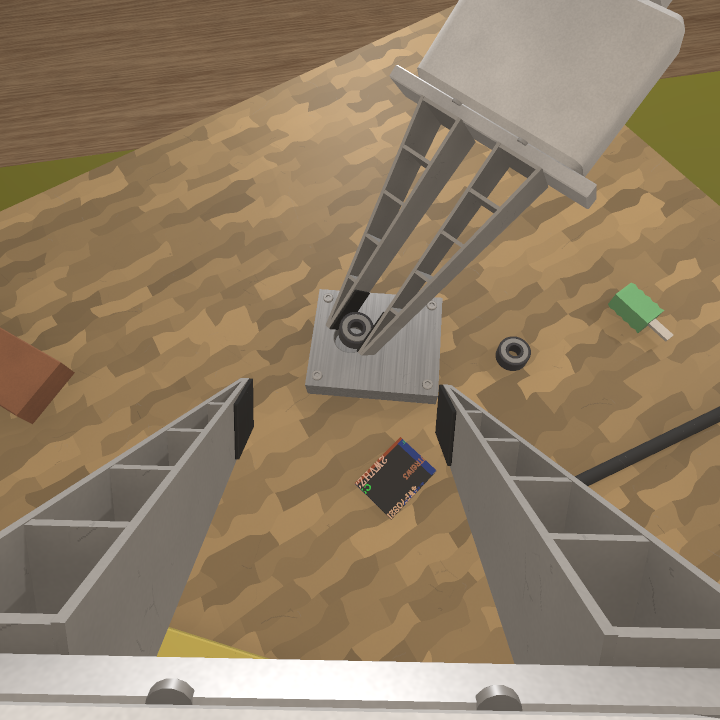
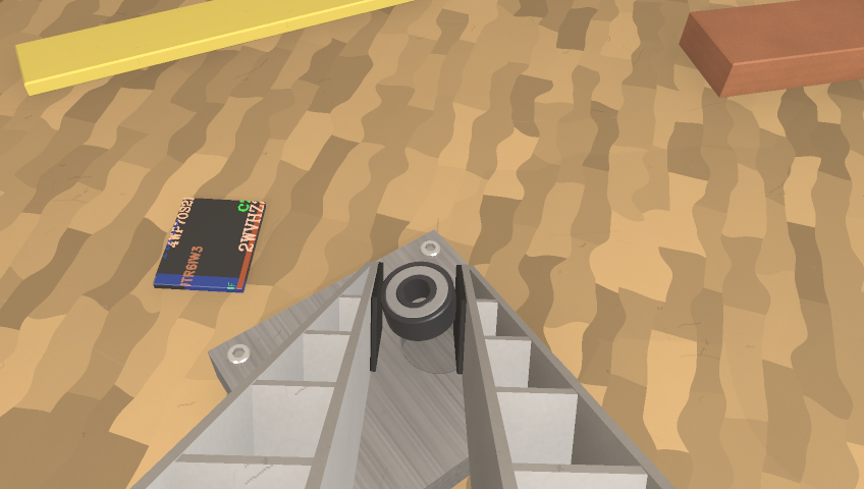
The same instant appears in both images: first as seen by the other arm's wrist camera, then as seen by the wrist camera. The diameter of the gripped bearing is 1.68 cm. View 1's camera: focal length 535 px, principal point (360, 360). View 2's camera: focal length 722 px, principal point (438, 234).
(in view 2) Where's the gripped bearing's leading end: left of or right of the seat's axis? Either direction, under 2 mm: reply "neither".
Left
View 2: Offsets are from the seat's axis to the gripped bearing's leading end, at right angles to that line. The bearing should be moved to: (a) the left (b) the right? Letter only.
b
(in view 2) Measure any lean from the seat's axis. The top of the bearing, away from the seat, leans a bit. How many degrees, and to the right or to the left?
10° to the left
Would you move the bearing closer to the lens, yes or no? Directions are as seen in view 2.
Yes
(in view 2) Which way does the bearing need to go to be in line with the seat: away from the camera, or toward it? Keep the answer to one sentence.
It needs to go toward the camera.
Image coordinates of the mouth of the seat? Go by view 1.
(351, 336)
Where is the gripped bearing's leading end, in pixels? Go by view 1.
(355, 333)
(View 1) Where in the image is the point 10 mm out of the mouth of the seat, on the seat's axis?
(350, 328)
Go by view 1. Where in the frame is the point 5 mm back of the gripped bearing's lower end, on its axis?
(356, 329)
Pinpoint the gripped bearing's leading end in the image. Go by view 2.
(421, 309)
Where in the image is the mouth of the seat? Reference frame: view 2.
(437, 339)
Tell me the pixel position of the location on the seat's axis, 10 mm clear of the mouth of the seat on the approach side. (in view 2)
(439, 316)
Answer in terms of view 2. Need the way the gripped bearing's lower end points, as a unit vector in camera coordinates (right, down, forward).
[0.14, 0.63, 0.76]
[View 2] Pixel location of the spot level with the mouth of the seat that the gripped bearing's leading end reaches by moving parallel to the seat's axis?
(420, 336)
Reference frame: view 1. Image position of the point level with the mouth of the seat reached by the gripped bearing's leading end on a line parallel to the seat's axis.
(356, 342)
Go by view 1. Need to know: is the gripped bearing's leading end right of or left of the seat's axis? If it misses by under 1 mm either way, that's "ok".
Right
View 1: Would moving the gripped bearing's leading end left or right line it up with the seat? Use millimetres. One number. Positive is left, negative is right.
2.2
